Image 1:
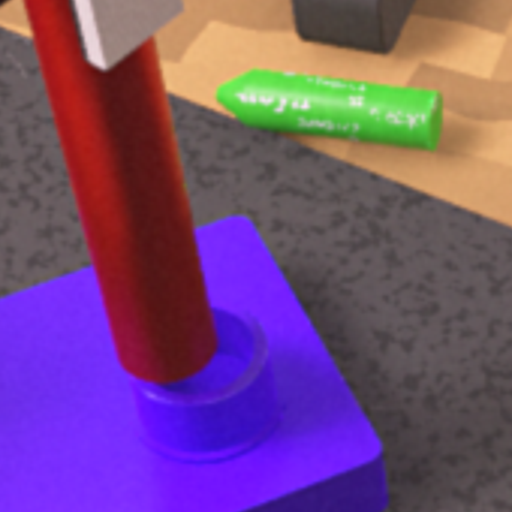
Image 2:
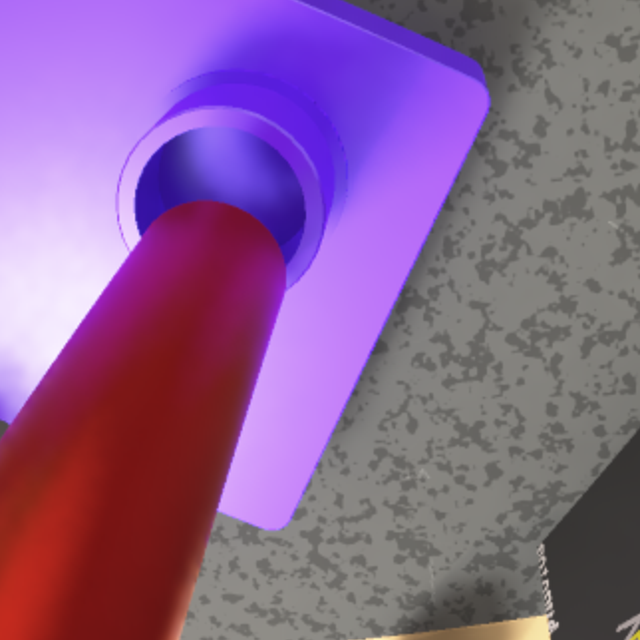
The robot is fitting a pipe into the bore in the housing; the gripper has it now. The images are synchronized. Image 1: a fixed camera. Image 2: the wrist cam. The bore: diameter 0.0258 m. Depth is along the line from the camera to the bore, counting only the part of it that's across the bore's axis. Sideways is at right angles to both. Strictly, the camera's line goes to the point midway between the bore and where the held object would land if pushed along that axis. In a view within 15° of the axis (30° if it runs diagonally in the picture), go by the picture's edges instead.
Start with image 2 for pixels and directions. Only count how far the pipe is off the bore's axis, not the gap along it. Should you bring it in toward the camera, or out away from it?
In toward the camera

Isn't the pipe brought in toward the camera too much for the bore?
No

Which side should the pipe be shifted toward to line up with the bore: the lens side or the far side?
the lens side
